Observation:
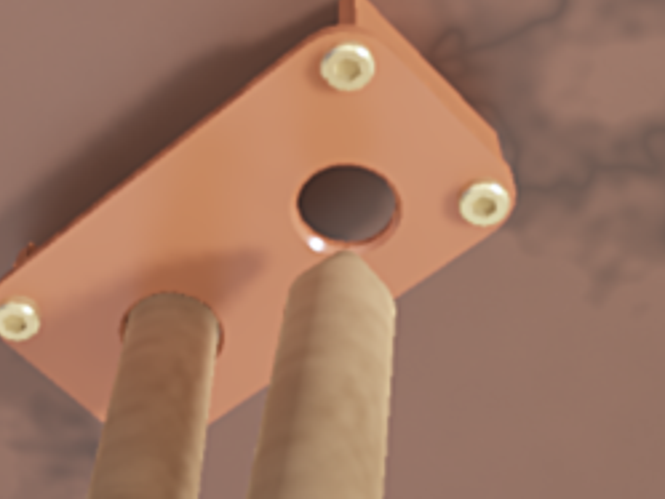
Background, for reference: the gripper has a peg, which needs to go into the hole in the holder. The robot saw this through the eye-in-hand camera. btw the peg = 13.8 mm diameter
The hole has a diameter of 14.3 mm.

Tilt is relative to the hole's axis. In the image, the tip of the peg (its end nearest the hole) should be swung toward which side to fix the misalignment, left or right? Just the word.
left
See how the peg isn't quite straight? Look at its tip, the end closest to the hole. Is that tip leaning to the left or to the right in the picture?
Right
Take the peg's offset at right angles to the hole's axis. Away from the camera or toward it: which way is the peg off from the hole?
away
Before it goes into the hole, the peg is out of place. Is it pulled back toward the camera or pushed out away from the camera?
Pushed out
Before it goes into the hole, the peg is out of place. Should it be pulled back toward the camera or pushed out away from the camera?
Pulled back
